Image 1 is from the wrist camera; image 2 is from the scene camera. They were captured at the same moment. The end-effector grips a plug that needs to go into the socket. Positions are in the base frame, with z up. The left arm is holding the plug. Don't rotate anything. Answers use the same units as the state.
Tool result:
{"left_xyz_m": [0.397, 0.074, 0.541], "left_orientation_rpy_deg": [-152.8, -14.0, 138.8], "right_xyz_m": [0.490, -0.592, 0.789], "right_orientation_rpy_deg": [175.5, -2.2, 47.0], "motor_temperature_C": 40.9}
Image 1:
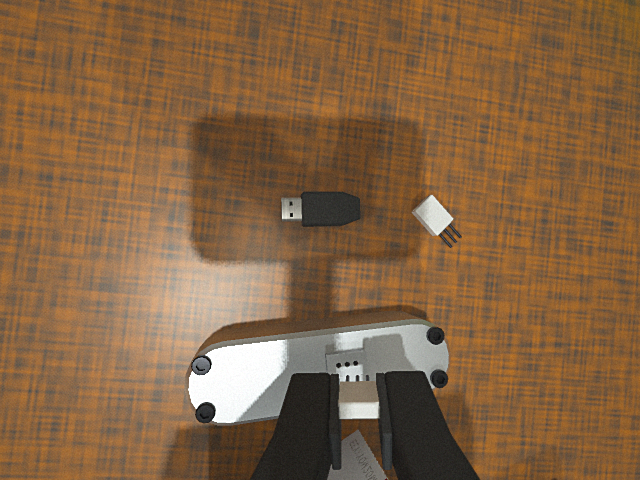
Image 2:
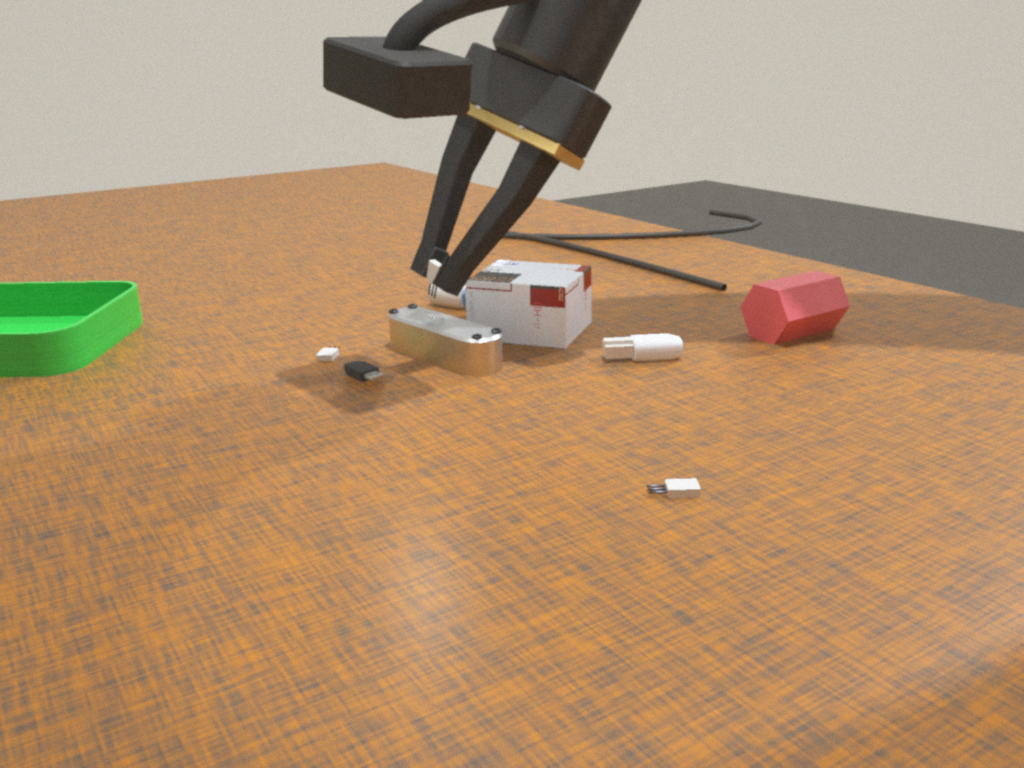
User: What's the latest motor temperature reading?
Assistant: 40.9 C

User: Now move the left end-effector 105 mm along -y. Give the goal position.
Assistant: [0.397, -0.031, 0.541]
